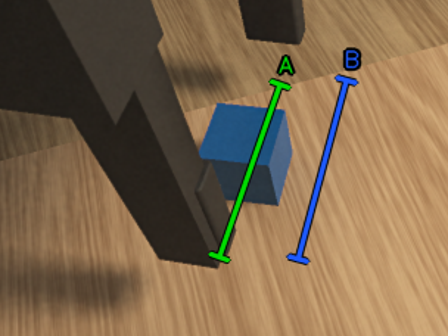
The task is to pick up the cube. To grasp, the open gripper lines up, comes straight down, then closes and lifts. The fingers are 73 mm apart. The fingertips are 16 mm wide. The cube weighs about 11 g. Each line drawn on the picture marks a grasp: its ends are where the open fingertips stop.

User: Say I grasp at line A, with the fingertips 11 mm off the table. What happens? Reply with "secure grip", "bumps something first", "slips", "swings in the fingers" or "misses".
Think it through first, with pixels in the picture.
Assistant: Open fingertips: (219, 257) and (280, 84)
Way in: clear.
The fingers overlap it by 13 mm from their tips.
Width at the pads: 22 mm
Once gripped, the pads press on it head-on.
Weight: about 11 g
Center of mass: (248, 154), 2 mm horizontally from the middle of where it's gripped
The pads can hold that.
Answer: secure grip
